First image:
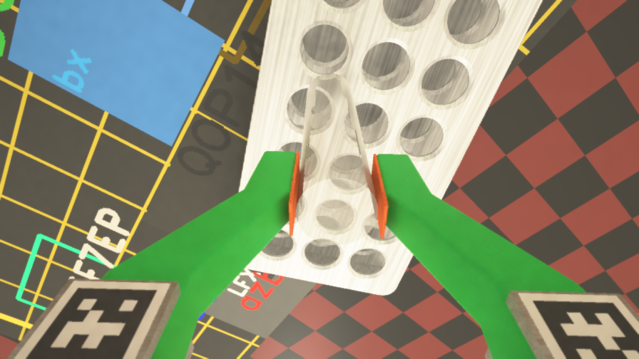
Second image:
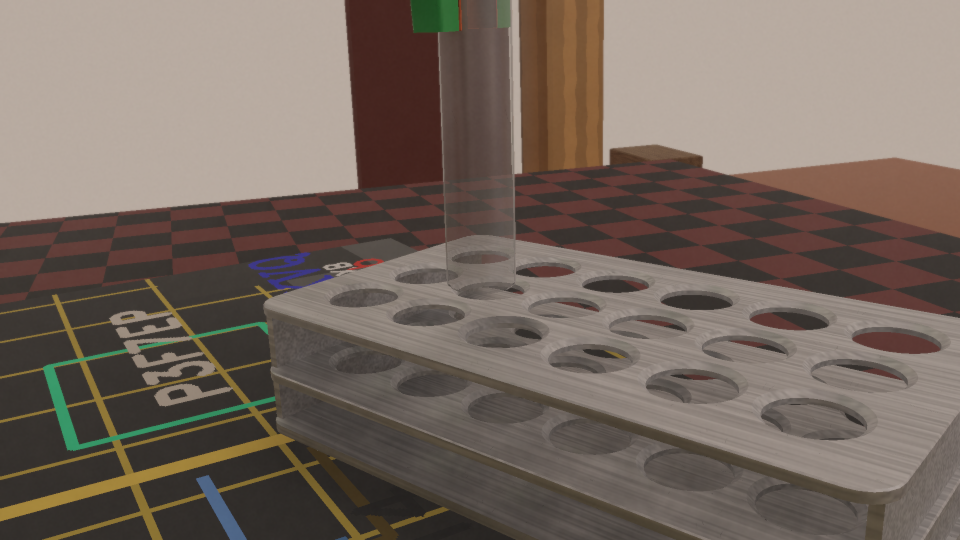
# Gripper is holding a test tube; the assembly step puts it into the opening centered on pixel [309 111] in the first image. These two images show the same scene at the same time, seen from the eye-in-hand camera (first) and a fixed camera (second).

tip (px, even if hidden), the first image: [329, 94]
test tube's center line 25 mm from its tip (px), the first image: [330, 115]
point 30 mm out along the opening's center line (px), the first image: [306, 136]
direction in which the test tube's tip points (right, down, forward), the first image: [0.00, -0.52, 0.86]
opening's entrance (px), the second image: [503, 331]
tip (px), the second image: [481, 284]
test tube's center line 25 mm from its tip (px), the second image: [479, 202]
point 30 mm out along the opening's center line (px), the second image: [500, 229]
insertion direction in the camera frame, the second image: [0.03, 0.96, 0.28]
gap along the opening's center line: 10 mm
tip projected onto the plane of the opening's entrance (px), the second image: [482, 315]
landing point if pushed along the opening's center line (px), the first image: [329, 88]

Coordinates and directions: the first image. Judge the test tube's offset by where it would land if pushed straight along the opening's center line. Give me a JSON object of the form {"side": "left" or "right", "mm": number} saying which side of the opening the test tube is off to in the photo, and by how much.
{"side": "right", "mm": 9}

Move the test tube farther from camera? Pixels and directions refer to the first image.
Yes

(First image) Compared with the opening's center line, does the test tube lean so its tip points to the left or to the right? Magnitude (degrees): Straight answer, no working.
1° left

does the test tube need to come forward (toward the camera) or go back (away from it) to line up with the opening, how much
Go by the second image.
forward, 14 mm

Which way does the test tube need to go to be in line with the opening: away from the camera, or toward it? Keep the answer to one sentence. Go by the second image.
It needs to go toward the camera.
